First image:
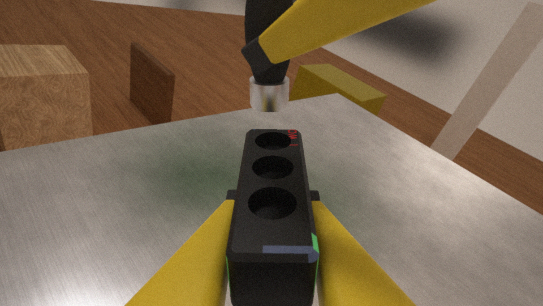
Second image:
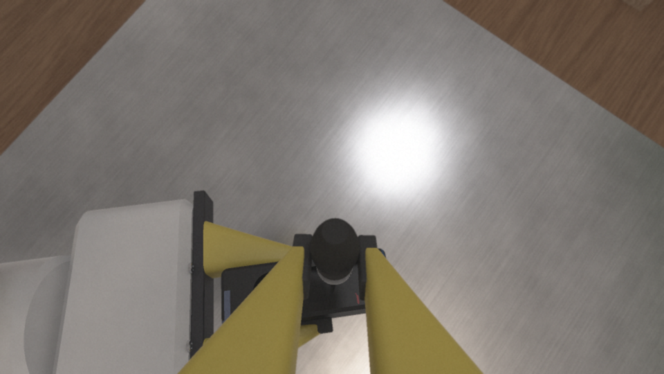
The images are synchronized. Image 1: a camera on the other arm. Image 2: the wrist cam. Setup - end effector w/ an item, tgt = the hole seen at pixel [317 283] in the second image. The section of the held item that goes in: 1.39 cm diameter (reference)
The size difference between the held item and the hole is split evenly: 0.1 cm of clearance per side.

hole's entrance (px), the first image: [272, 166]
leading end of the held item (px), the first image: [269, 104]
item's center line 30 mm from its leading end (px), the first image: [269, 14]
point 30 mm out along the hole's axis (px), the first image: [273, 91]
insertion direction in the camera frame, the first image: [-0.01, 0.85, 0.53]
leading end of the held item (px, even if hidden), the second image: [334, 266]
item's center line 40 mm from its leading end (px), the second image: [335, 236]
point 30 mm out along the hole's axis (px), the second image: [314, 268]
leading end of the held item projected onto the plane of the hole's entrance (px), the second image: [334, 277]
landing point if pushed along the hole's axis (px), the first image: [269, 155]
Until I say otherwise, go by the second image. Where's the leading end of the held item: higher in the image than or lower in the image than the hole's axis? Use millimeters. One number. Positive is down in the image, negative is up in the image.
-2.6
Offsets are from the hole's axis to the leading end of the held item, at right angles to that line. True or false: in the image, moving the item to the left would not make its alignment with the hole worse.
True
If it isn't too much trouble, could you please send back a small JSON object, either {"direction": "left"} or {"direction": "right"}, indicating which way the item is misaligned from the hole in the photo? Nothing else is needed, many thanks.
{"direction": "right"}
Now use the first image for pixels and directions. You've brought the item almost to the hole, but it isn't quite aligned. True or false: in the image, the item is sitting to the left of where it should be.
True
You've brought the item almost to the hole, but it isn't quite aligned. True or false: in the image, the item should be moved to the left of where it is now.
False
